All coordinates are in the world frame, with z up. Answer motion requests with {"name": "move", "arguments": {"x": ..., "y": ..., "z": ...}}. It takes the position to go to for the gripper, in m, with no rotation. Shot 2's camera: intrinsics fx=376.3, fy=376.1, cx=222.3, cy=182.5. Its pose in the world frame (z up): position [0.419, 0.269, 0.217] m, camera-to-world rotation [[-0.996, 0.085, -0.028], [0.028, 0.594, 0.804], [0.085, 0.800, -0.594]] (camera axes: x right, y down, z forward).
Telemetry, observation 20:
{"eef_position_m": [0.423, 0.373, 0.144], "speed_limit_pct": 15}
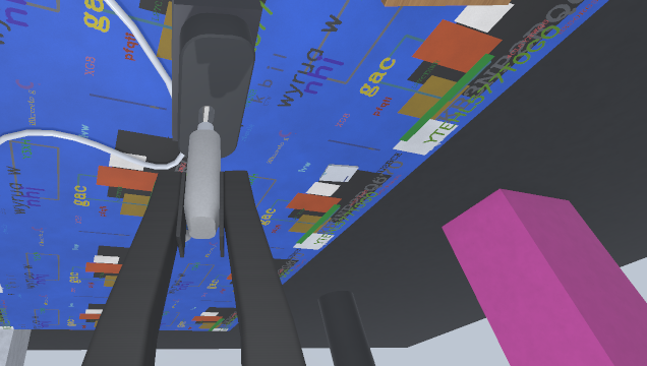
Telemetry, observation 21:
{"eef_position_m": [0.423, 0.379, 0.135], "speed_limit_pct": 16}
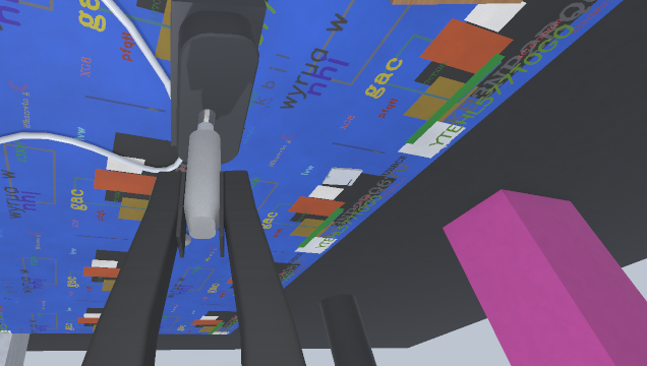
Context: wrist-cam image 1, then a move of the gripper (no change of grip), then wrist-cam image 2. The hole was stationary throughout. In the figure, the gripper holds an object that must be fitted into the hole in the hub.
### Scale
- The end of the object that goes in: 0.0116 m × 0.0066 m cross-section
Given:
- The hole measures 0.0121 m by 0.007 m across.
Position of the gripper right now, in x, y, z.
[0.423, 0.379, 0.135]

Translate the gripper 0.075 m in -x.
{"name": "move", "arguments": {"x": 0.348, "y": 0.379, "z": 0.135}}

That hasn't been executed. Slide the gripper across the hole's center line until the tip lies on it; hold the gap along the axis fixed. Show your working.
Now at [0.423, 0.379, 0.135]
Move by [-0.001, 0.000, 0.000]
x: 0.423 - 0.001 = 0.422
y: 0.379 + 0.000 = 0.379
z: 0.135 + 0.000 = 0.135
Final answer: {"name": "move", "arguments": {"x": 0.422, "y": 0.379, "z": 0.135}}
